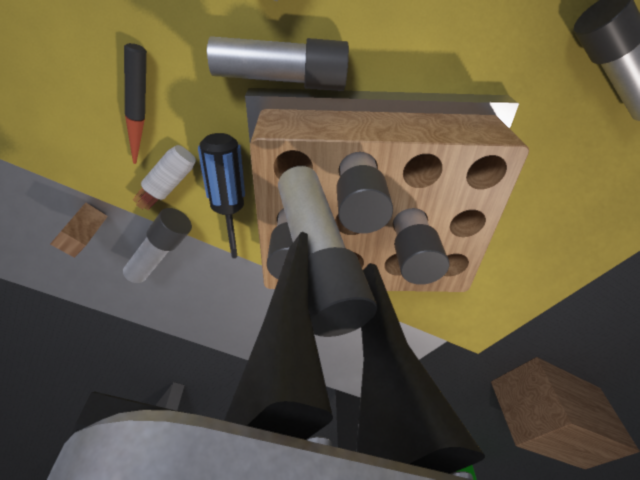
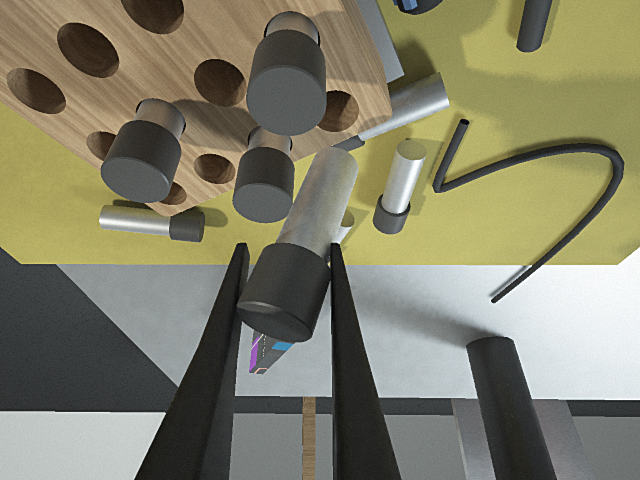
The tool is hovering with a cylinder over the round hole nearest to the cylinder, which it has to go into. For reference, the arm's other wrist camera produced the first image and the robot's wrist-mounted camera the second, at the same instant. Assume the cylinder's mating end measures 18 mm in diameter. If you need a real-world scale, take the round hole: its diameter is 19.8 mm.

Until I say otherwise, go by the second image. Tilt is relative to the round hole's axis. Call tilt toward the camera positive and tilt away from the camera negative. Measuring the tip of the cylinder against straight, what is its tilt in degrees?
-1.6°
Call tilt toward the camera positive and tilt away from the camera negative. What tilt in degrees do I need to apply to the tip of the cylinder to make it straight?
+1.6°
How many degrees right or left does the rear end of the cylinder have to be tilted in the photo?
16.5° right.
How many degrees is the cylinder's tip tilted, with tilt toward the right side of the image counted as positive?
16.5°
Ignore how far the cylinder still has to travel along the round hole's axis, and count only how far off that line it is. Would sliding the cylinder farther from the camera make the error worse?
Yes
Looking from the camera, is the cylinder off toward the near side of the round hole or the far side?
Far side
